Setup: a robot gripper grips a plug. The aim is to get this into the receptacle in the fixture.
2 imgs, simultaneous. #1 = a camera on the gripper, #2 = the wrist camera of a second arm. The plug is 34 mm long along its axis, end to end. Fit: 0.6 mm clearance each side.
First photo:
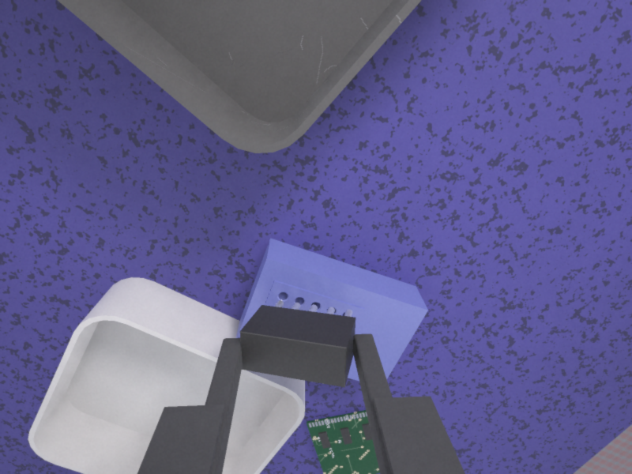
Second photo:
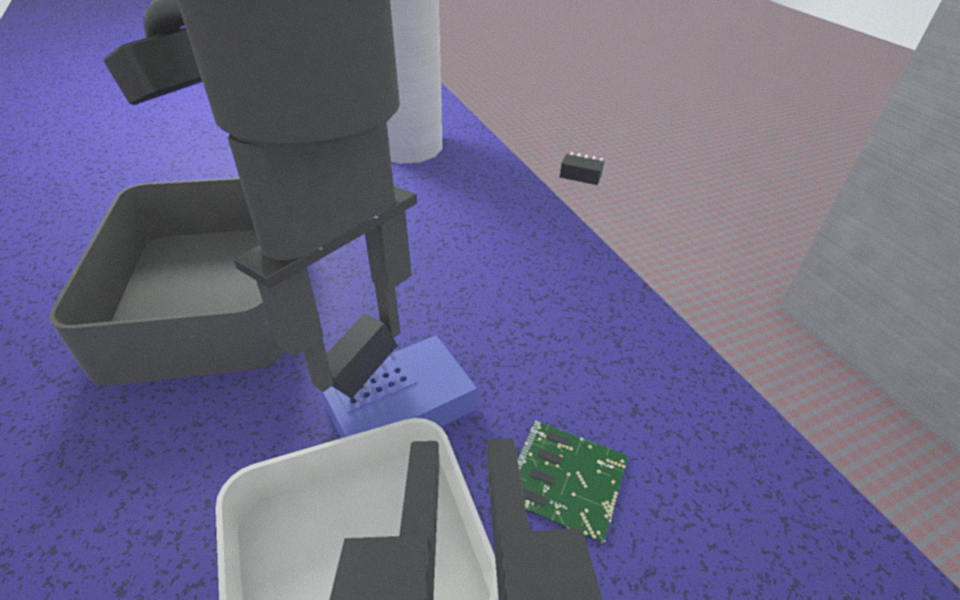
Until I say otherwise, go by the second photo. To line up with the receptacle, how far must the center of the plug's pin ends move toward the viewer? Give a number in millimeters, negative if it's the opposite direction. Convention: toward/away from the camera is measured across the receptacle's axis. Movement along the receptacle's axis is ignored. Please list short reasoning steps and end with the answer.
The second photo: leading end at [373, 376], receptacle at [376, 384]
The first photo: leading end at [314, 315], receptacle at [312, 313]
Let g be the gap along the axis, d the offset away from the second photo's camera, and s the offset to the right in the second photo
s ≈ -1.1 mm
In the second photo it looks 5.3 mm out along the axis: 0.64 g + 0.77 d = 5.3
In the first photo it looks 1.1 mm out along the axis: 0.58 g - 0.62 d + 0.52 s = 1.1
Solving: g = 5.4 mm, d = 2.4 mm
So: 2.4
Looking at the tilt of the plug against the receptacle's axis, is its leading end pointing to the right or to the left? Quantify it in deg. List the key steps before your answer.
Leading end at [373, 376]
30 mm back along its center line: [353, 348]
If it were straight, that would be at [367, 341]
The difference has a component of 15.7 px to the left
At about 1.82 px/mm, that's 15.7 / 1.82 = 8.6 mm
Its rear end leans asin(8.6 / 30) = 17° that way, so its leading end points to the right
So: right, 17°
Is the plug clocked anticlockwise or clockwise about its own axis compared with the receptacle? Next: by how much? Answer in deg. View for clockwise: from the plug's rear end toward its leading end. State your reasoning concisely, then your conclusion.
Across its leading end, its midline runs from [353, 398] to [391, 354]
Matched to the receptacle, that would run from [347, 392] to [397, 360]
So it's rolled about 21° anticlockwise
So: anticlockwise, 21°
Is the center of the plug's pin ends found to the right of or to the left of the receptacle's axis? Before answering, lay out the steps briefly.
Leading end at [373, 376], receptacle at [376, 384]
Gap along the axis ≈ 5.4 mm
Pushed straight in, it lands at [374, 382]
Its miss has a component of 1.9 px to the left
Scale that way ≈ 1.69 px/mm
Offset = 1.9 / 1.69 = 1.1 mm
So: left
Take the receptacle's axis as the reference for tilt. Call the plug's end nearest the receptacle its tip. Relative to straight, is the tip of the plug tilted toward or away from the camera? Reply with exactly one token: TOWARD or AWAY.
AWAY
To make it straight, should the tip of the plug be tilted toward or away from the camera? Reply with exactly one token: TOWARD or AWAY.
TOWARD
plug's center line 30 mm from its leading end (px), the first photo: [294, 352]
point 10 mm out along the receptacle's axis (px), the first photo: [313, 326]
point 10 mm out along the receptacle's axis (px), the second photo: [374, 373]
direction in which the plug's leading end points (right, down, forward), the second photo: [0.22, 0.62, 0.75]
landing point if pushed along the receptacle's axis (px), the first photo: [313, 308]
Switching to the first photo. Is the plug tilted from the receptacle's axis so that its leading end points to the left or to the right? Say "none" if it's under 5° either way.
right
